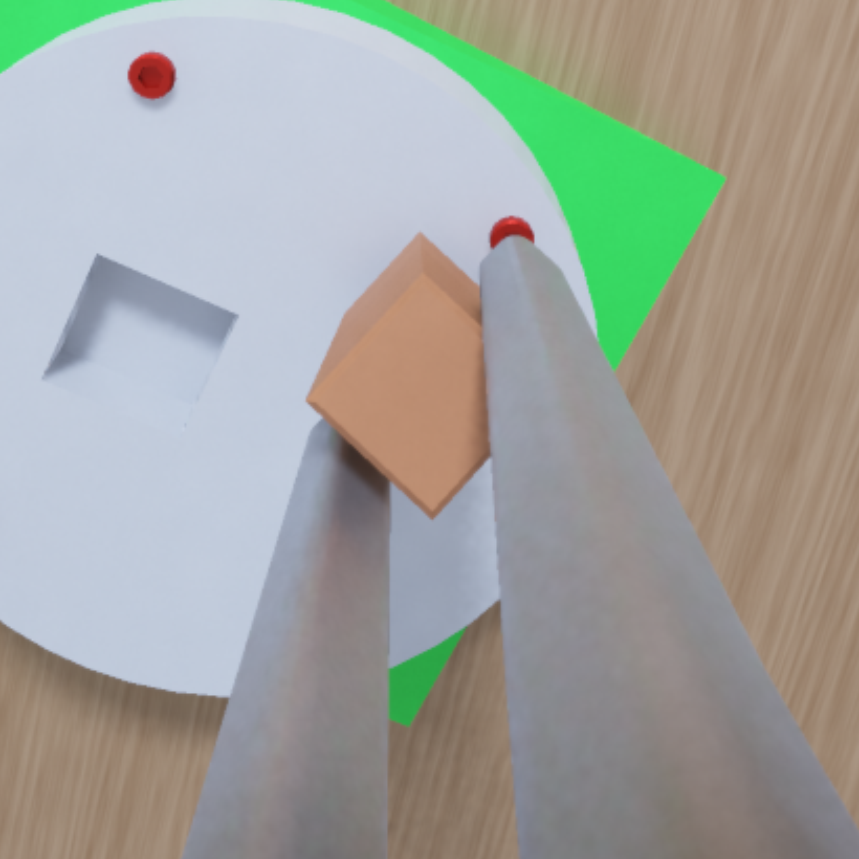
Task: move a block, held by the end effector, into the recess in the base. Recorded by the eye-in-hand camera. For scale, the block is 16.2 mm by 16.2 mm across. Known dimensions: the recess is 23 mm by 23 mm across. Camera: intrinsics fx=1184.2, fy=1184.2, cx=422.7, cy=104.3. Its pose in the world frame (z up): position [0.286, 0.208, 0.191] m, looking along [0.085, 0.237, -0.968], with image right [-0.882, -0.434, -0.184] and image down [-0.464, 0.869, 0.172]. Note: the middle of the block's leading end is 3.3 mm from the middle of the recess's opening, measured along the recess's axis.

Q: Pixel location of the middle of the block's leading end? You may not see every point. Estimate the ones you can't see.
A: (422, 309)

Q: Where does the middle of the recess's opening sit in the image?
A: (139, 347)

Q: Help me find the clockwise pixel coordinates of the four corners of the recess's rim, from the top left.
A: (96, 253), (239, 315), (180, 438), (41, 379)

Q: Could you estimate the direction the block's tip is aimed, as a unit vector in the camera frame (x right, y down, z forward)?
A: [-0.01, 0.05, 1.00]

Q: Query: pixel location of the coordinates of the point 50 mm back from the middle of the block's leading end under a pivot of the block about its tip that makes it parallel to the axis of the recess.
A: (422, 511)

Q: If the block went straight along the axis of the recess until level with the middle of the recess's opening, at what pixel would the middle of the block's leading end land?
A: (422, 299)

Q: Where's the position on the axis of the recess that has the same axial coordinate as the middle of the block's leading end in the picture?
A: (134, 358)

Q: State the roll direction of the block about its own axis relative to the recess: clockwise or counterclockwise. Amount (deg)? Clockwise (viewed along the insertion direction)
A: Clockwise, 17 degrees

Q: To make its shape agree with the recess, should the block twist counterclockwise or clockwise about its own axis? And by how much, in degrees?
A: Counterclockwise, 17 degrees

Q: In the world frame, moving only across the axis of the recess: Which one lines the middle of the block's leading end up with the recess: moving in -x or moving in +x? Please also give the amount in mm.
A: +x, 34.5 mm

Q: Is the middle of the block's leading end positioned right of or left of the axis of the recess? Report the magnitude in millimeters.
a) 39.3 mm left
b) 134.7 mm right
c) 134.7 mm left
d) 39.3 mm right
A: d

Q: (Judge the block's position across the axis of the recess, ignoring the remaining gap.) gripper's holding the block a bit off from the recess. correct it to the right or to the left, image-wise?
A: to the left

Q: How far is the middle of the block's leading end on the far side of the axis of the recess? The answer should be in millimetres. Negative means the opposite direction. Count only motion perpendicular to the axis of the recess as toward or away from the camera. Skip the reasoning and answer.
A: -19.0

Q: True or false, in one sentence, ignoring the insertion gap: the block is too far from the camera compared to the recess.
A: False, it is not too far from the camera.

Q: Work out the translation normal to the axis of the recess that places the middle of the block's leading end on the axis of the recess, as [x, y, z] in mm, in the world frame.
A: [34.5, 25.8, 7.2]

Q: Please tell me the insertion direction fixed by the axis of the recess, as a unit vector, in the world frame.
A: [0.20, 0.00, -0.98]

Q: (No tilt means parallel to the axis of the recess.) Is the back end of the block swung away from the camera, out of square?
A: No

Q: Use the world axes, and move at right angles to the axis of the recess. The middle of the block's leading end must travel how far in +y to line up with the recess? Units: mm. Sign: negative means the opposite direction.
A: 25.8
